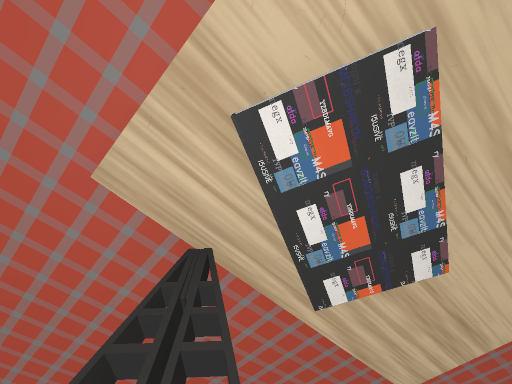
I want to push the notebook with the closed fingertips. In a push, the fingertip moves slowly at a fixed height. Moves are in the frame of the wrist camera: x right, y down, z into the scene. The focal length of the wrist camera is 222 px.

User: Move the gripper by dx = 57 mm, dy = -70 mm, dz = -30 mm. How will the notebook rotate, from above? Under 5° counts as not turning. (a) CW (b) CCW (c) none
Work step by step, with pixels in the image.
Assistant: The push goes from (201, 255) to (312, 119).
In the image, it goes mostly up.
The center of mass is at (354, 203).
The push's line passes left of the center of mass.
Pushing up, left of the center of mass, turns it clockwise.
Answer: a
